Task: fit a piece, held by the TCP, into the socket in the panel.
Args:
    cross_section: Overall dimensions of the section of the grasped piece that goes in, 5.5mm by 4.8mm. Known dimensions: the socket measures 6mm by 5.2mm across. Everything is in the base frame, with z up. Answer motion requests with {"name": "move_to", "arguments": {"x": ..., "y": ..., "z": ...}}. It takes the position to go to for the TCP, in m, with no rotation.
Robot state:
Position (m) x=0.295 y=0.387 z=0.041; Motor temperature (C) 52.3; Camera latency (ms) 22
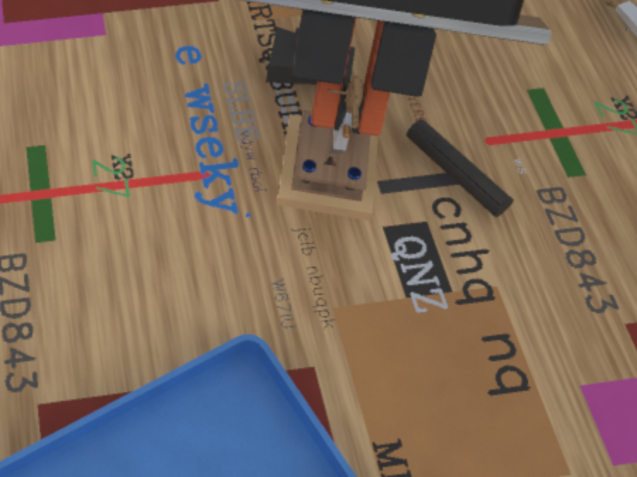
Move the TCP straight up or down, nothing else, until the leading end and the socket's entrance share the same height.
{"name": "move_to", "arguments": {"x": 0.295, "y": 0.387, "z": 0.038}}
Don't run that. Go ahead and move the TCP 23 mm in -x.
{"name": "move_to", "arguments": {"x": 0.272, "y": 0.387, "z": 0.041}}
